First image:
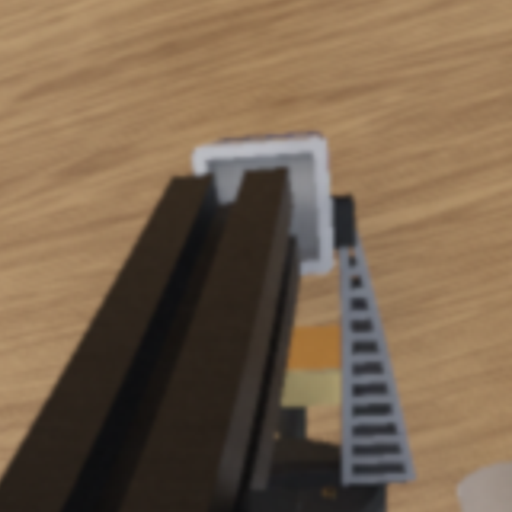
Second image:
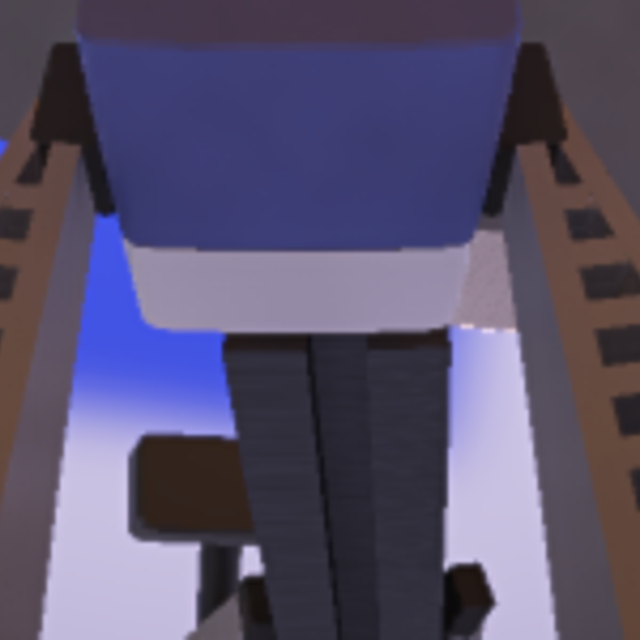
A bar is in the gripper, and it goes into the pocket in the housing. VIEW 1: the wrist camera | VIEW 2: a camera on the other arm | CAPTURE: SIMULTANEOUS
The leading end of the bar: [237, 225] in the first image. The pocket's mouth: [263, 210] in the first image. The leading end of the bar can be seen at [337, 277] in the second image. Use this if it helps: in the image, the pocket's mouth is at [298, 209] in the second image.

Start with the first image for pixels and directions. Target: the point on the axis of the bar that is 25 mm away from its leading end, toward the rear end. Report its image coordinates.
[222, 272]
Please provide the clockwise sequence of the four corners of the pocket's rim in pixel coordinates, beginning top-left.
[205, 159], [313, 151], [320, 260], [213, 266]
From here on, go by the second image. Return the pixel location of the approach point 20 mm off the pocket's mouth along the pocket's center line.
[298, 278]
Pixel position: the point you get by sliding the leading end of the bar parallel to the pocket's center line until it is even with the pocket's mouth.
[341, 216]
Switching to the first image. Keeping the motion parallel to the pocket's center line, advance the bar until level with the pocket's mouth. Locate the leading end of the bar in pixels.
[243, 215]
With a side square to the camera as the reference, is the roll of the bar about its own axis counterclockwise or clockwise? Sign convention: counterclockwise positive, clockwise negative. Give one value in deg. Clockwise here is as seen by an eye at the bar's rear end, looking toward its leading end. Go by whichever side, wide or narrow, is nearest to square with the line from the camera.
23.6
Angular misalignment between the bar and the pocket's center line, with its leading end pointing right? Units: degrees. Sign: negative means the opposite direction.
2.3
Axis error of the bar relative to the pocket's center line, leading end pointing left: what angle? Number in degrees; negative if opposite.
-2.3
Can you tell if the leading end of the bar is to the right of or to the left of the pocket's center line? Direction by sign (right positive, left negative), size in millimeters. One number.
-5.4
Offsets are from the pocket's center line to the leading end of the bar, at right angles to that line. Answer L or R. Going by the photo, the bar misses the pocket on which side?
L
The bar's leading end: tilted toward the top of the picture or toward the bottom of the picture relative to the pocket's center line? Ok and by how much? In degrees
17.4 deg up
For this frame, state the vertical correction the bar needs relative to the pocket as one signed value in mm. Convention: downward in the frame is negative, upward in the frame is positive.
+1.7 mm
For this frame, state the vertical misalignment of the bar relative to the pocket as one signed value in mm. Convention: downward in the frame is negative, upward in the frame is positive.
-1.7 mm
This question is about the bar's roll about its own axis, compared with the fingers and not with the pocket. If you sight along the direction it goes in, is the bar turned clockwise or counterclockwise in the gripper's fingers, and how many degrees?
Counterclockwise, 11.8 degrees
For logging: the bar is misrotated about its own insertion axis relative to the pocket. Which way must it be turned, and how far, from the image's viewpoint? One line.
clockwise 2.2 degrees
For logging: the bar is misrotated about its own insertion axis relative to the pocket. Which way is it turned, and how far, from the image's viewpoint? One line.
counterclockwise 2.2 degrees
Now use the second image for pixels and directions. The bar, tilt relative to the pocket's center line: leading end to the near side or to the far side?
far side
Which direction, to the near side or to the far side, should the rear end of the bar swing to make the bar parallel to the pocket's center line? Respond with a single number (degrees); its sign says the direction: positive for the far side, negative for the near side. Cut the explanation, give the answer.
17.0
